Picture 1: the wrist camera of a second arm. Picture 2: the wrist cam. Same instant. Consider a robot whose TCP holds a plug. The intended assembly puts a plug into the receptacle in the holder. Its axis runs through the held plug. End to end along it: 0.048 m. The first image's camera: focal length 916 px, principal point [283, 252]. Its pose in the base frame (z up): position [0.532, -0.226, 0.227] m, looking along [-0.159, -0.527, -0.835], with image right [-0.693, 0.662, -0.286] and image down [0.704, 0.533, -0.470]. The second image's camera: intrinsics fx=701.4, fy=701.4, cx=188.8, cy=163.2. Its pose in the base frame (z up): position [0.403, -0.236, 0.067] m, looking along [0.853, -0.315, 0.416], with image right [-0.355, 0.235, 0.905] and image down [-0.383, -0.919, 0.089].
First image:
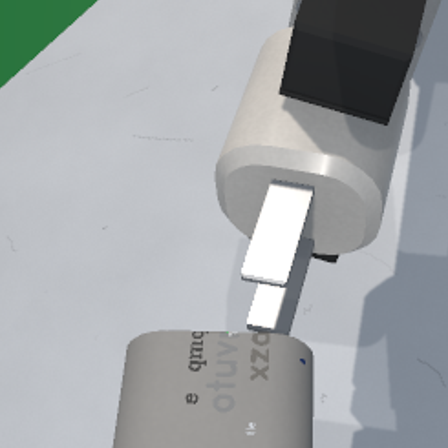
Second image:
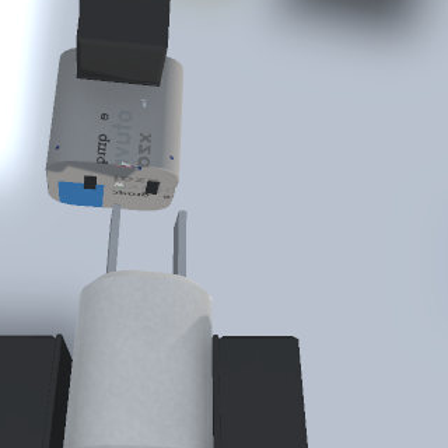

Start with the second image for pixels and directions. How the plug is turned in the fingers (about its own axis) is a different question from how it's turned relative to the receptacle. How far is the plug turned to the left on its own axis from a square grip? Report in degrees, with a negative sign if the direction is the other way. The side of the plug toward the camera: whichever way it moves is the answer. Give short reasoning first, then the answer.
Across its leading end, its midline runs from [111, 211] to [183, 218]
Square in the fingers, that would run from [112, 214] to [184, 214]
So it's rolled about 11° to the right
Answer: -11

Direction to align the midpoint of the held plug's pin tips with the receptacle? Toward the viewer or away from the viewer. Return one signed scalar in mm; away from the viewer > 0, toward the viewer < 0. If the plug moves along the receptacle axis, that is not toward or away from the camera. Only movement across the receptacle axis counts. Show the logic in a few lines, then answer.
The second image: leading end at [148, 214], receptacle at [121, 185]
The first image: leading end at [265, 308], receptacle at [236, 372]
Let g be the gap along the axis, d the offset away from the second image's camera, and s the offset to the right in the second image
s ≈ 5.8 mm
In the second image it looks 5.4 mm out along the axis: 0.93 g + 0.37 d - 0.01 s = 5.4
In the first image it looks 3.4 mm across the axis (right is positive): -1.0 d - 0.02 s = 3.4
Solving: g = 7.3 mm, d = -3.5 mm
Answer: 3.5

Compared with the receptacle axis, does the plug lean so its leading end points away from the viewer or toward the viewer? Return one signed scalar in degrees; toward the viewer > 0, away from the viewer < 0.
-12
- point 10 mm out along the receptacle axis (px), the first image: [240, 312]
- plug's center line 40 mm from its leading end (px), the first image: [325, 110]
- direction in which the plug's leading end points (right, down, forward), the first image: [-0.24, 0.78, -0.57]
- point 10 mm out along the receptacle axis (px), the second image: [117, 232]
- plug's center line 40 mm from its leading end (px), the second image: [137, 424]
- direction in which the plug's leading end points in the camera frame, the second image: [0.01, -0.81, 0.58]
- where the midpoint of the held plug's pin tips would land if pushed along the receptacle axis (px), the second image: [150, 180]
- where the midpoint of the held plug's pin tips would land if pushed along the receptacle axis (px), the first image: [263, 353]

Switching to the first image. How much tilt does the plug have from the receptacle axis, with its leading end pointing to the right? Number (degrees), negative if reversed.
-12

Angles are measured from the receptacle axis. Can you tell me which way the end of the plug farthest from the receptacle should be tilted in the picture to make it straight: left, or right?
Left
